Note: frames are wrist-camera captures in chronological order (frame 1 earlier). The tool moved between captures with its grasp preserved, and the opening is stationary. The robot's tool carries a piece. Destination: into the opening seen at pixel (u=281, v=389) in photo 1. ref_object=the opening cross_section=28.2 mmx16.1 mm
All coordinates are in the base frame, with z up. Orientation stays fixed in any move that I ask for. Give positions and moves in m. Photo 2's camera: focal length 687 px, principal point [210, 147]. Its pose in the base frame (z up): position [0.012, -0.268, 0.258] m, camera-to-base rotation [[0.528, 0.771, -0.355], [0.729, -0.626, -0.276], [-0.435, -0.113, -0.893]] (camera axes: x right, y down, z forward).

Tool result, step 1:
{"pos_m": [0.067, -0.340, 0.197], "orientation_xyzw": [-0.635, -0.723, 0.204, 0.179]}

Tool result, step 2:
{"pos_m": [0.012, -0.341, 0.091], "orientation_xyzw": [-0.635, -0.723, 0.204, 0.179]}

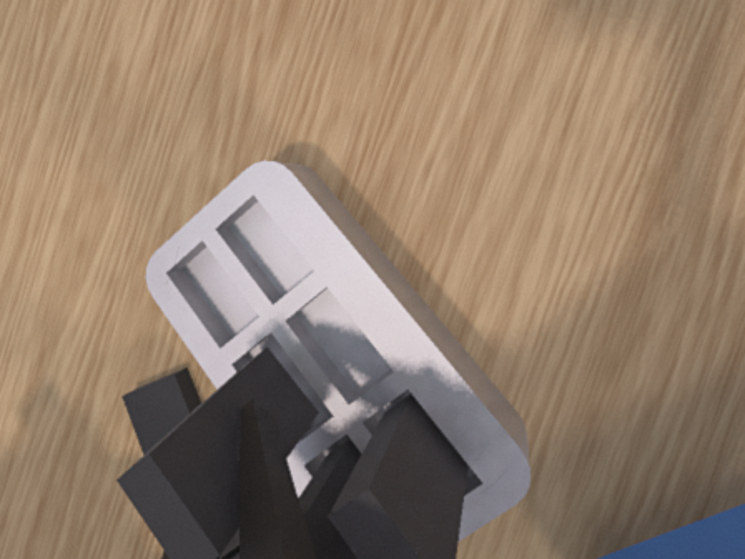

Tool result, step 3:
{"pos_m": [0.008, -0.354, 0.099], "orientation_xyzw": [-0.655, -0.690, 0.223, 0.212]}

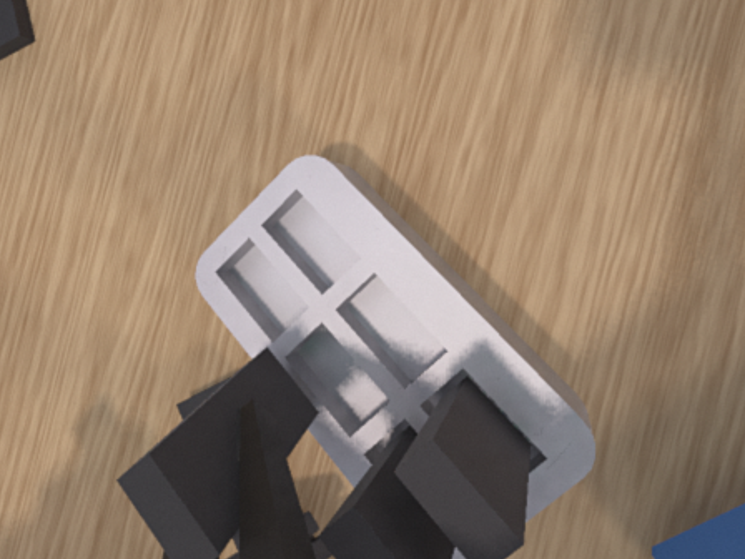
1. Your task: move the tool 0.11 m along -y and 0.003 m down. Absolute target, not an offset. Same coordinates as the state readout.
[0.008, -0.464, 0.096]
